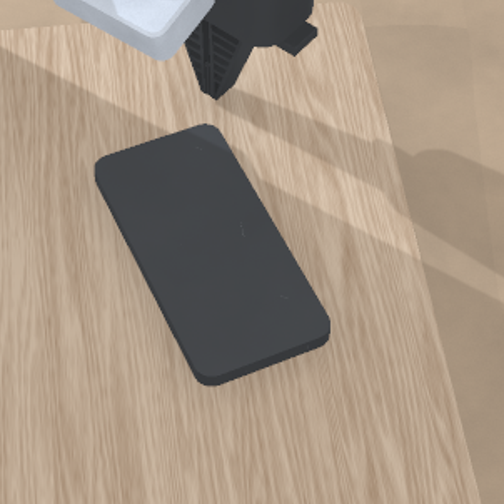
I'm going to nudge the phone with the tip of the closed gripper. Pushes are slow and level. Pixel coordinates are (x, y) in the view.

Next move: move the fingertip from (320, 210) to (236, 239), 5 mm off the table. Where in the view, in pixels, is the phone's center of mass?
(208, 247)

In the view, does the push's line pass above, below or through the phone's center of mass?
Through it

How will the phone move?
It slides along with almost no turn.
